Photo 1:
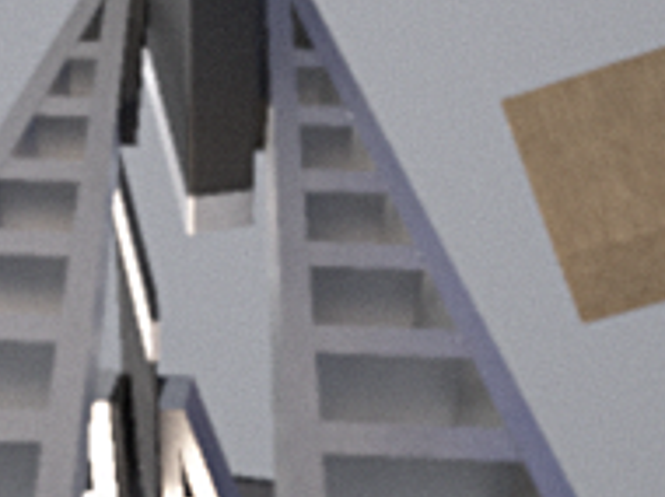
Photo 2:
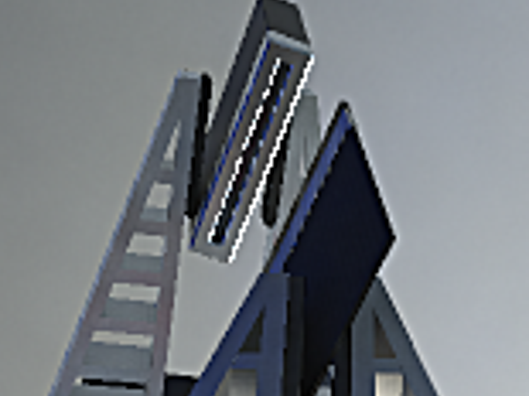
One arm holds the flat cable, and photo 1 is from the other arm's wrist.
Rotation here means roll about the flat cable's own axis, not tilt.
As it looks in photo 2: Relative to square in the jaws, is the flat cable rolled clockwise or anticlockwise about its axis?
clockwise

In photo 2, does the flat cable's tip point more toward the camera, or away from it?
away

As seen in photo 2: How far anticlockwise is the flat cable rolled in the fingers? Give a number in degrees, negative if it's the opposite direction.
-22.2

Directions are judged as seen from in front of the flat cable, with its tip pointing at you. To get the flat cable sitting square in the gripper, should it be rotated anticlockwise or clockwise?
clockwise
